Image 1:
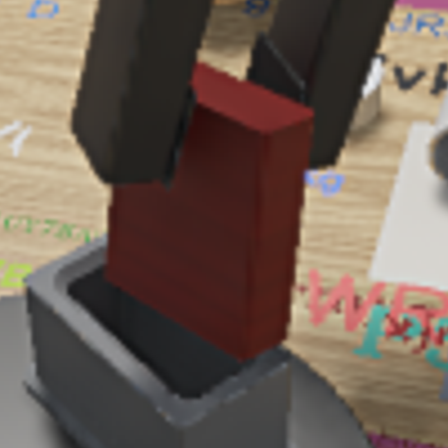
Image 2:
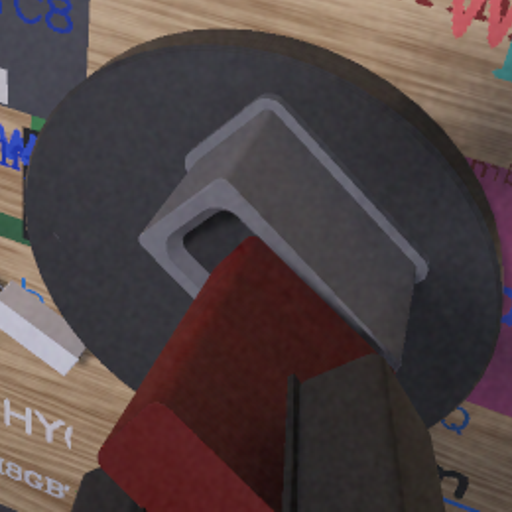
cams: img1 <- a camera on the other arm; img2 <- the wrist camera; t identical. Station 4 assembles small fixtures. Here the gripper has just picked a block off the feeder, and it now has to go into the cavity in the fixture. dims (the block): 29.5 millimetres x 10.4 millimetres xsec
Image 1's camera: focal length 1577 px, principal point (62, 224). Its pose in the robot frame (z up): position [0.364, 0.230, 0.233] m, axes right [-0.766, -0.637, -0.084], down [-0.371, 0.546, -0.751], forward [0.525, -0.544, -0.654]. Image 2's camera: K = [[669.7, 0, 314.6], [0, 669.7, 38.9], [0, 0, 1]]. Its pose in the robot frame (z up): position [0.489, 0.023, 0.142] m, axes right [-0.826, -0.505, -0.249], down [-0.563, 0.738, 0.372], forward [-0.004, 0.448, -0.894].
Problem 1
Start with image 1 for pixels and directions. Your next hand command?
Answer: Tilt the block's tail end 6° left and 12° closer to the camera, pivoting on its leading end. Twist it 6° clockwise, as seen from its tail end. Move the block 6 mm left and 1 mm farther from the camera. Then push it straight in.
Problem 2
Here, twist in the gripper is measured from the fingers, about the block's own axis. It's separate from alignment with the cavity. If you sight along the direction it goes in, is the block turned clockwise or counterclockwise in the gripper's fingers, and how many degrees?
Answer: Counterclockwise, 19 degrees
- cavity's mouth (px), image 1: (151, 316)
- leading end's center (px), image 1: (194, 306)
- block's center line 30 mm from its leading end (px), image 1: (209, 120)
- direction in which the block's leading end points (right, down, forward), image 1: [-0.03, 0.88, 0.48]
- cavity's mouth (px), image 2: (266, 303)
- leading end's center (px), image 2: (302, 324)
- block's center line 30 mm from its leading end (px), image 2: (248, 493)
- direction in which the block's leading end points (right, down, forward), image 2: [0.17, -0.16, 0.97]
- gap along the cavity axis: 3 mm
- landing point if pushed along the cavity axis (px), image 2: (306, 311)
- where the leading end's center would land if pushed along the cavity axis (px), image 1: (194, 318)
